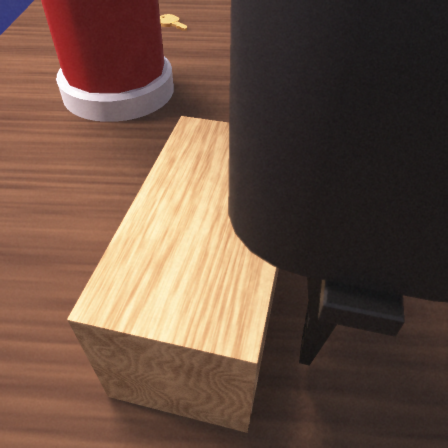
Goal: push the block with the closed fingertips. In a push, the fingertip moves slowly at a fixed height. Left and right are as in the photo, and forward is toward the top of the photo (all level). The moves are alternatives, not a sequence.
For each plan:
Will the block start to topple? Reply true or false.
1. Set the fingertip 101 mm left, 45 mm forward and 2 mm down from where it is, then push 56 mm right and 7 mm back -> false
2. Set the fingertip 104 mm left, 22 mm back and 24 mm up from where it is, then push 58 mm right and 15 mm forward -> false
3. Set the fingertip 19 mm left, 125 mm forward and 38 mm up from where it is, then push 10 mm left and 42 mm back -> false
